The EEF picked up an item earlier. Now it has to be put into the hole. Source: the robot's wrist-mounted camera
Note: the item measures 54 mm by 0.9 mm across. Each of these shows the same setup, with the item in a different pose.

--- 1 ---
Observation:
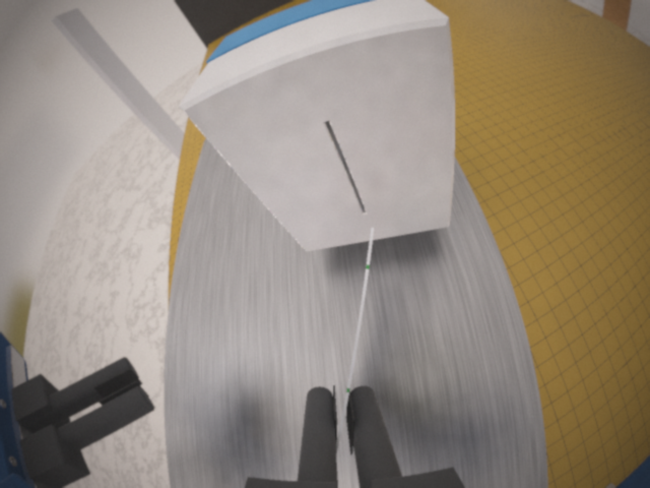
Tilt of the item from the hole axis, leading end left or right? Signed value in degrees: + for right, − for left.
12.1

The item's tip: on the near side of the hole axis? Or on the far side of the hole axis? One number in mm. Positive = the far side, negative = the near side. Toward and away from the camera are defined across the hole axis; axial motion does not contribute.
23

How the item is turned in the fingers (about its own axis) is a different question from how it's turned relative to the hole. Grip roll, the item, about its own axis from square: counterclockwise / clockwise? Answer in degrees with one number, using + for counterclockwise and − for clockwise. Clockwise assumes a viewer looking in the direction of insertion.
7.6

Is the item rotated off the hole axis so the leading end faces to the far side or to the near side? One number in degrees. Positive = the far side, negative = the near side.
-15.0
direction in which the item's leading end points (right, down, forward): [0.16, -0.97, 0.20]
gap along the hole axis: 19 mm

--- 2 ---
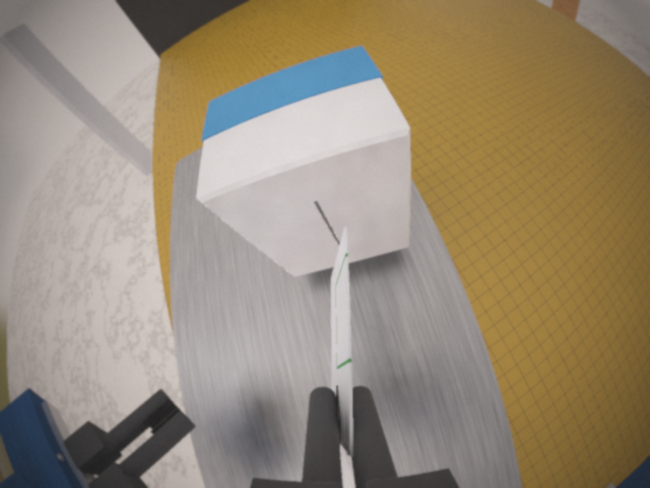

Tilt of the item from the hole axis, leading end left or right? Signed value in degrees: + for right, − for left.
9.0

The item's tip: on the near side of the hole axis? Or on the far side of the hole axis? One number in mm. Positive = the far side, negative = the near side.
3

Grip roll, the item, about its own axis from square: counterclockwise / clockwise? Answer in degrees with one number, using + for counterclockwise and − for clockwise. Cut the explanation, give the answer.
-4.6

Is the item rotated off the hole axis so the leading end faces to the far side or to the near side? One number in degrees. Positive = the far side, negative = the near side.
5.9
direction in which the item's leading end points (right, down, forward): [0.00, -0.86, 0.50]
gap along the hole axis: 14 mm

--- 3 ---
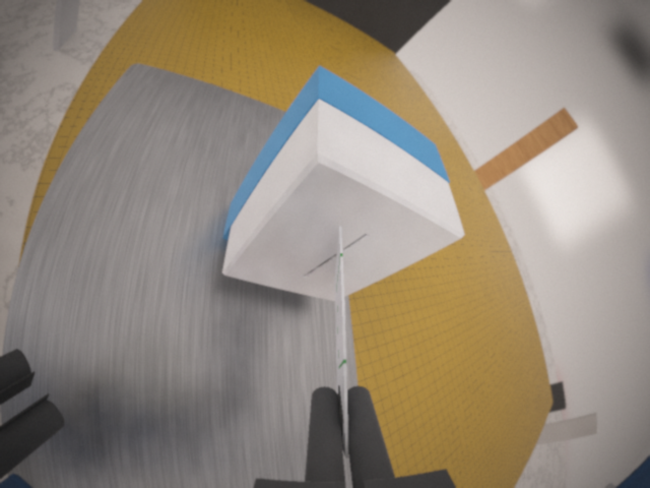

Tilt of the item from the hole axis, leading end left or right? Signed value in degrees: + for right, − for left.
-0.4

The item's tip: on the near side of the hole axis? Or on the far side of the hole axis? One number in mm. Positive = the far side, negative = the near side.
-4

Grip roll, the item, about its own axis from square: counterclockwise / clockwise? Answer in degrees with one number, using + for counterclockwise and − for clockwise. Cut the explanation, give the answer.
0.0

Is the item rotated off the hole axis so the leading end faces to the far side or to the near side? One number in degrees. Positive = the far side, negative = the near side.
-0.7
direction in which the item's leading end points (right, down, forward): [-0.01, -0.87, 0.49]
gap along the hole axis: 1 mm

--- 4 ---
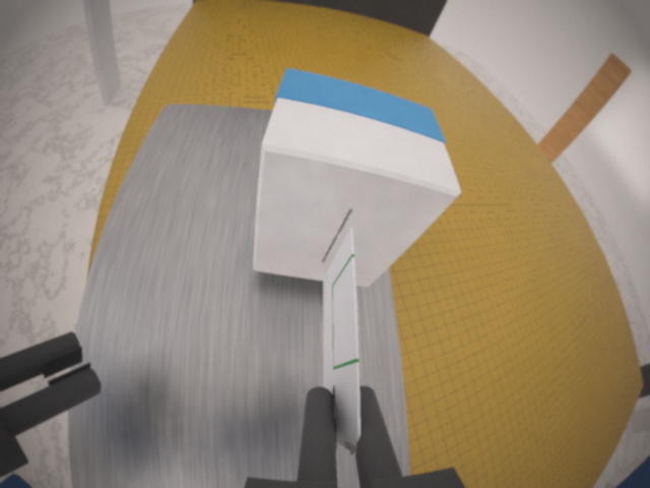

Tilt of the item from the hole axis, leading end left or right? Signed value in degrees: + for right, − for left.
-2.4

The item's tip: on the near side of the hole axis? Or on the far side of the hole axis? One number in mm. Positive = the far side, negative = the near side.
-3

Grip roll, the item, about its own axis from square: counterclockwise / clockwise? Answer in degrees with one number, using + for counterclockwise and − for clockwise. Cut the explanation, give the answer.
-11.9

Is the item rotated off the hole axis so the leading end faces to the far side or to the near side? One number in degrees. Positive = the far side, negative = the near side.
-0.6
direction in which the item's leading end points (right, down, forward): [0.00, -0.86, 0.50]
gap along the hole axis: 11 mm

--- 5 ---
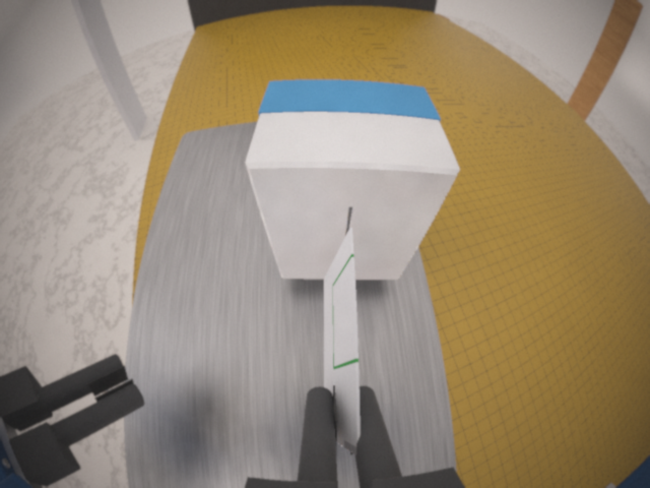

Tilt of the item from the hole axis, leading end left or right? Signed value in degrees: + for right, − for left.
-0.8

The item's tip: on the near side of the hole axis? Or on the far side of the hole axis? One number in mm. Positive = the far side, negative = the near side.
-3

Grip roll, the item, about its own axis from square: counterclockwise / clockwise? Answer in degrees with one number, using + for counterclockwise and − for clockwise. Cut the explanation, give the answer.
-11.4

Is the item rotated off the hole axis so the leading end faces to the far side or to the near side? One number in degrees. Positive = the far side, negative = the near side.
0.3
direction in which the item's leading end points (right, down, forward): [0.00, -0.86, 0.50]
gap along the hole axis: 12 mm

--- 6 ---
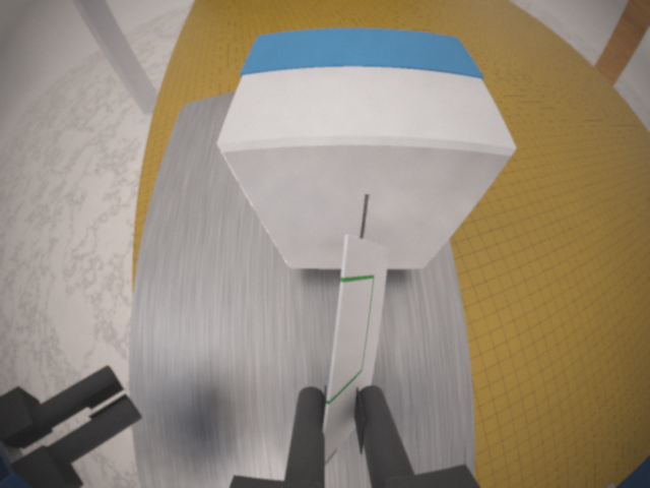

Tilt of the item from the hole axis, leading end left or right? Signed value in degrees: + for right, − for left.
7.1

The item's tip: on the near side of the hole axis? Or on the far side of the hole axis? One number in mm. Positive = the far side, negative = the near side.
-7

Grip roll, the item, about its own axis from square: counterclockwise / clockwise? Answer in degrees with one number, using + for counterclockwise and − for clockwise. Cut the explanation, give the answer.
26.0

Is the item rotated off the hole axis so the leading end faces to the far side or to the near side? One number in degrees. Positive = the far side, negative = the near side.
-19.1
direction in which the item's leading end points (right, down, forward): [0.10, -0.99, 0.04]
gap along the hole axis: 8 mm

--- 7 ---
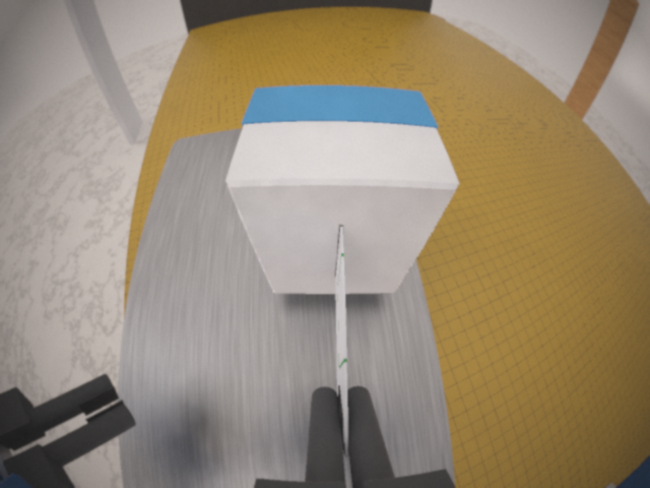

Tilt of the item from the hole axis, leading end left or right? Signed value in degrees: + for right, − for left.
0.0

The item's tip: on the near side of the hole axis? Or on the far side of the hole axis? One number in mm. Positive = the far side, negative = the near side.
0

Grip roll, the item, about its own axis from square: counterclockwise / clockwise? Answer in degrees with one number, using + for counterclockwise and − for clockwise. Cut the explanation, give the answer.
0.0

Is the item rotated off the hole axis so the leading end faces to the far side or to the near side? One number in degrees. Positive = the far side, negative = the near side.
0.0
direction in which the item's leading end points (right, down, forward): [0.00, -0.86, 0.50]
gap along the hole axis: 1 mm

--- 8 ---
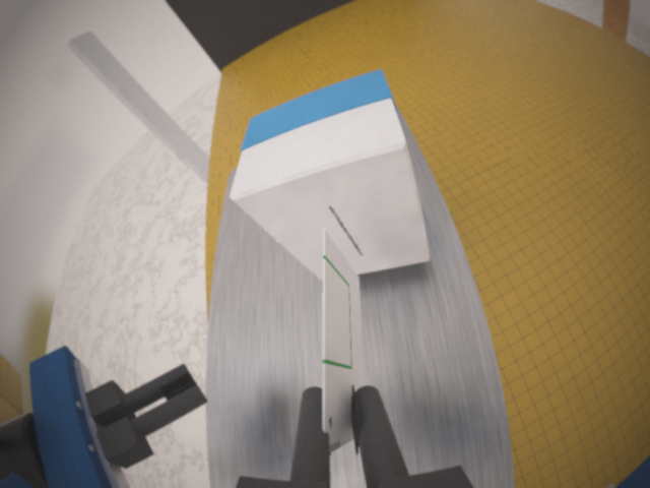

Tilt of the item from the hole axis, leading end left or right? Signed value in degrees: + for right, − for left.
0.0

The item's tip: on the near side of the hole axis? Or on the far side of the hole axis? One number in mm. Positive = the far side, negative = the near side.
-10

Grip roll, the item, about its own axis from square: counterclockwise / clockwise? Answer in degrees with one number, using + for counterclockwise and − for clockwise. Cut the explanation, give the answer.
21.5

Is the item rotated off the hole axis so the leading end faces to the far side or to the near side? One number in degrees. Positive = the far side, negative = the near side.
0.0
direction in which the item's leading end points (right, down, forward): [0.00, -0.86, 0.50]
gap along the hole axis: 19 mm
